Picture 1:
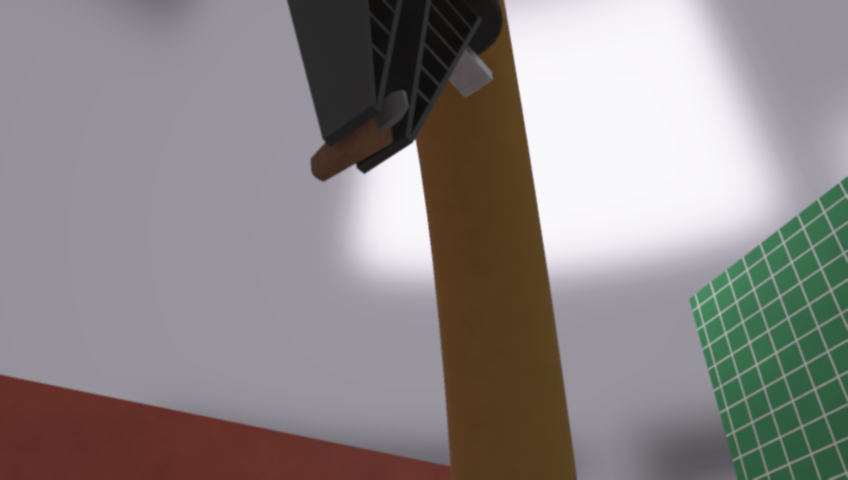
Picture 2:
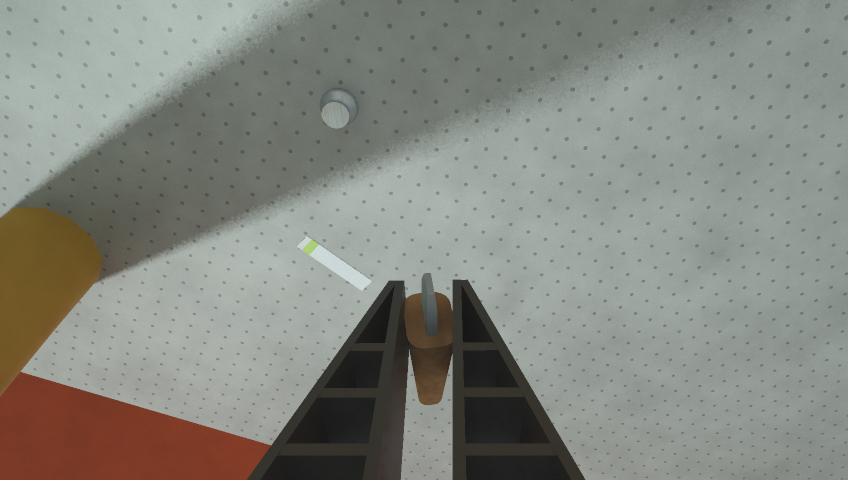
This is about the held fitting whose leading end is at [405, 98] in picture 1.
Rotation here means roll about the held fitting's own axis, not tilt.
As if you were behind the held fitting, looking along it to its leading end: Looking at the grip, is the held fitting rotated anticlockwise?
no

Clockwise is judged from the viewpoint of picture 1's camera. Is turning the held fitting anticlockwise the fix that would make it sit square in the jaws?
no
